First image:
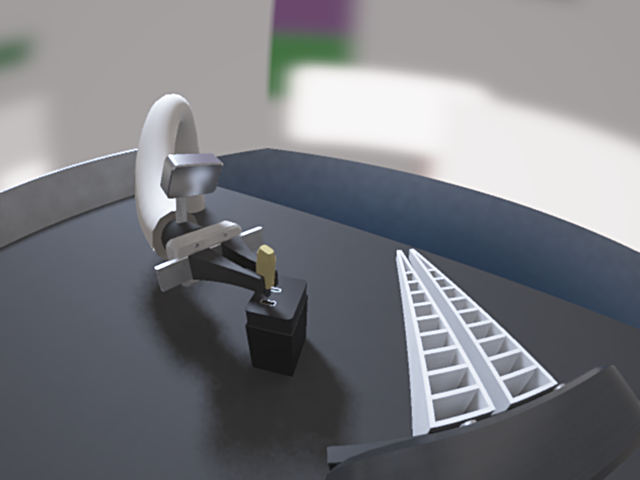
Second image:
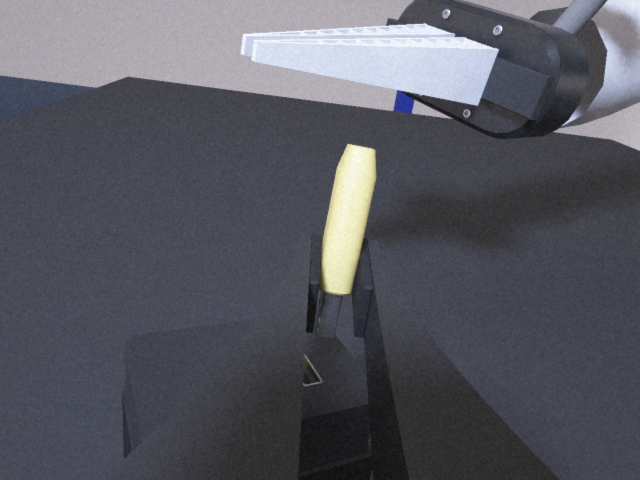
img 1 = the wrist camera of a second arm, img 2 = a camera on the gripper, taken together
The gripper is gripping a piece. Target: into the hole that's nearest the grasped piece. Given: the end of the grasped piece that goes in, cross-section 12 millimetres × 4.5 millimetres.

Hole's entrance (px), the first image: (268, 302)
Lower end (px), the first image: (264, 292)
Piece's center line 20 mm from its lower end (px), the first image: (265, 275)
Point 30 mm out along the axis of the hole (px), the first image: (266, 274)
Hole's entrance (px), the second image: (303, 368)
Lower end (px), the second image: (323, 328)
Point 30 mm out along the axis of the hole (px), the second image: (318, 269)
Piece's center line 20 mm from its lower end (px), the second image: (339, 254)
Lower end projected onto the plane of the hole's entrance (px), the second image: (317, 369)
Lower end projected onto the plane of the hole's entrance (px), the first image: (265, 304)

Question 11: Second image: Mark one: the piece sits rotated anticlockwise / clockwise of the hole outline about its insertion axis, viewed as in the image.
clockwise

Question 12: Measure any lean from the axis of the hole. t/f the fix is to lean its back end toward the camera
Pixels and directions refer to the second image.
true

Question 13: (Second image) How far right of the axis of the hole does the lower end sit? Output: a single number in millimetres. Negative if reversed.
3.7

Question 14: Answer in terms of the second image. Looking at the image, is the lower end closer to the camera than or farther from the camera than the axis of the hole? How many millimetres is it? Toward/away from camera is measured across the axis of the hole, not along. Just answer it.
0.4 mm farther

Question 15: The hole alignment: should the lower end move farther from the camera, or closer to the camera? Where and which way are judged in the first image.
Farther

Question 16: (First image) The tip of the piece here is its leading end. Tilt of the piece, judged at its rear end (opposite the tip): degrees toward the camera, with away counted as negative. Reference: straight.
10°
